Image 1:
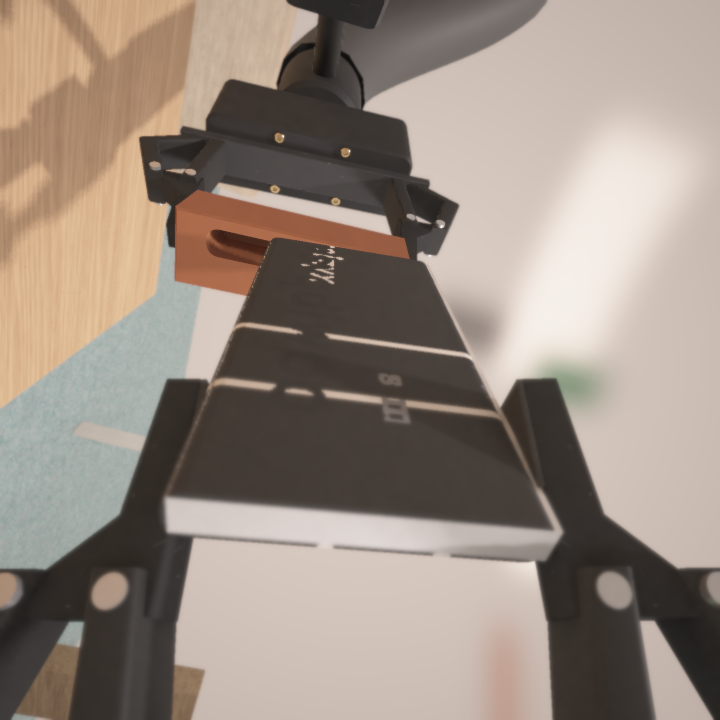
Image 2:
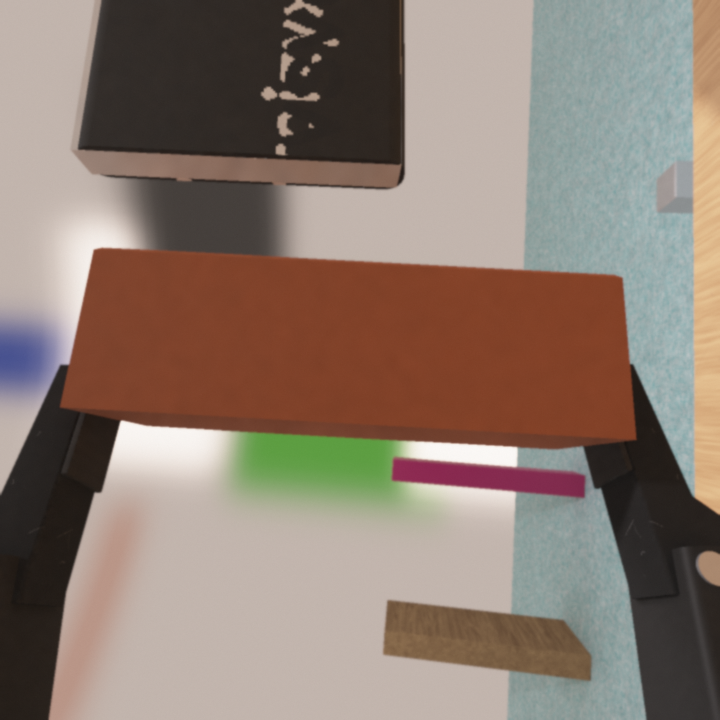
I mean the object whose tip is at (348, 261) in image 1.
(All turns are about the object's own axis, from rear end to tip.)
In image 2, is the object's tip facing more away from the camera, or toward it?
Toward
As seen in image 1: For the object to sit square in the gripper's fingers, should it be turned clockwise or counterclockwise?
Counterclockwise
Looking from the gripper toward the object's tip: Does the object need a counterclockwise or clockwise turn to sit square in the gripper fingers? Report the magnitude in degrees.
10 deg counterclockwise
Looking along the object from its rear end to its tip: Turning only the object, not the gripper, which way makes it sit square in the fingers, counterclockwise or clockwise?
Counterclockwise
